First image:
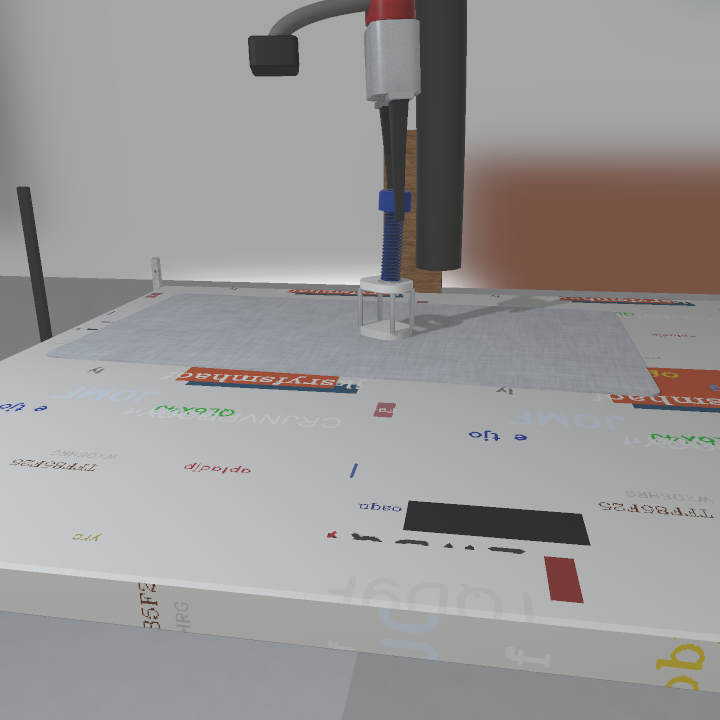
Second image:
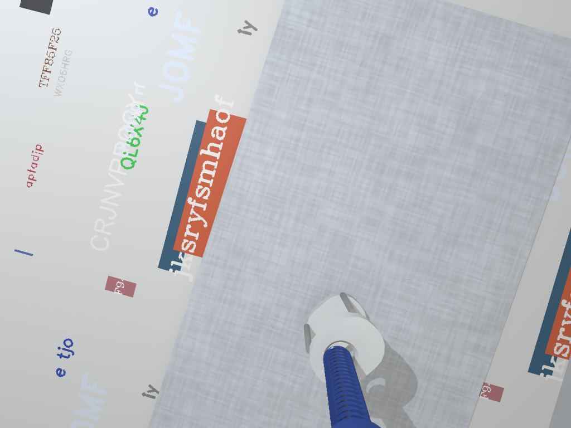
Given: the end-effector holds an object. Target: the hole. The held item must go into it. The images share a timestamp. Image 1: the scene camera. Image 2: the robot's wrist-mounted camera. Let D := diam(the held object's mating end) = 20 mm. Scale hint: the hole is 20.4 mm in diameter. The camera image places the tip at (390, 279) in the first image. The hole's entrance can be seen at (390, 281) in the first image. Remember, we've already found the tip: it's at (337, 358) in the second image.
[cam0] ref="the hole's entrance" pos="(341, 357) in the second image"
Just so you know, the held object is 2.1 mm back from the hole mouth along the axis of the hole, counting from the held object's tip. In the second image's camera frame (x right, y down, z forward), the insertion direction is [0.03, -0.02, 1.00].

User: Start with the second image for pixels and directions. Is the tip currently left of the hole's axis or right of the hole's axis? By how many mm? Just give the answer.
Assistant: left, 2 mm
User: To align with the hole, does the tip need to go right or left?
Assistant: right
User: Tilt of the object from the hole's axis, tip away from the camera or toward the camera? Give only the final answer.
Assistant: toward
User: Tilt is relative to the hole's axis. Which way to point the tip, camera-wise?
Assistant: Away from the camera.
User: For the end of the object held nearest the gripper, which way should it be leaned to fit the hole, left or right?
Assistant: right
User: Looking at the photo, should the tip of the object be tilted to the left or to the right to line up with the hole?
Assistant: To the left.
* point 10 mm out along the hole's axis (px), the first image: (390, 270)
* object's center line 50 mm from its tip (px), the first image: (393, 227)
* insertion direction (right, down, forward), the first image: [0.01, 0.95, 0.31]
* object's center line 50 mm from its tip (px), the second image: (350, 420)
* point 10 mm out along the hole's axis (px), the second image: (343, 366)
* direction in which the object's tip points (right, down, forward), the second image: [0.07, -0.07, 1.00]
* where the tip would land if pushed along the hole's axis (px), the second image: (337, 357)
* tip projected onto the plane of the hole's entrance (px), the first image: (390, 281)
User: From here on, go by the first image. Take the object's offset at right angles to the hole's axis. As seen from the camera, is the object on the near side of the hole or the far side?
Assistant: near
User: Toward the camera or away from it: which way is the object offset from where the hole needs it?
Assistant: Toward
